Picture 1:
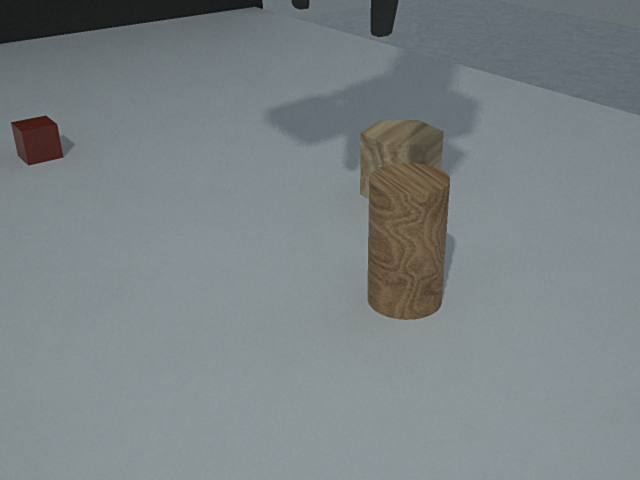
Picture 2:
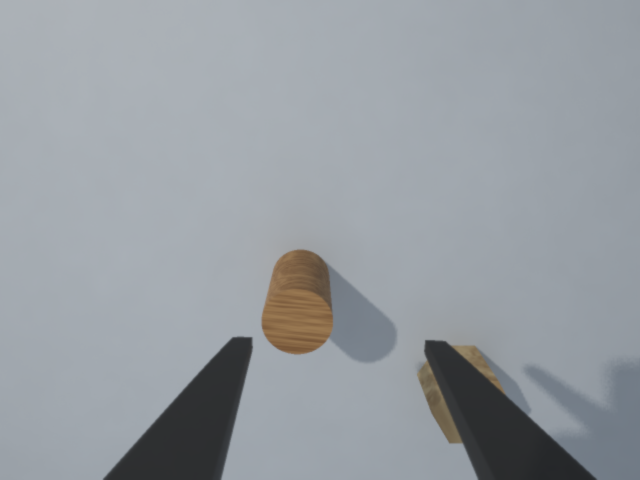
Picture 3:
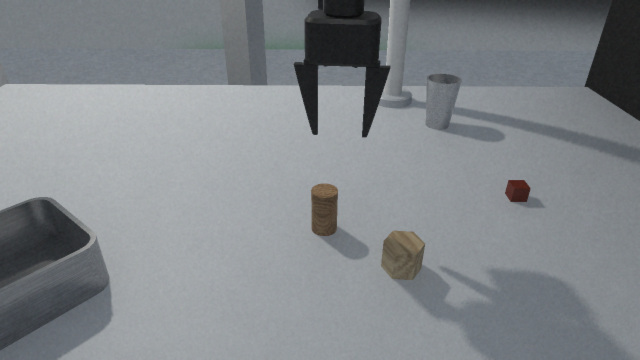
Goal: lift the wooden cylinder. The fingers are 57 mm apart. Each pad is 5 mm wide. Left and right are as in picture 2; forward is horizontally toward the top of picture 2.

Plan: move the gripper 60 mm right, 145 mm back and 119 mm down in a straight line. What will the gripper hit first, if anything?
The hexagonal block
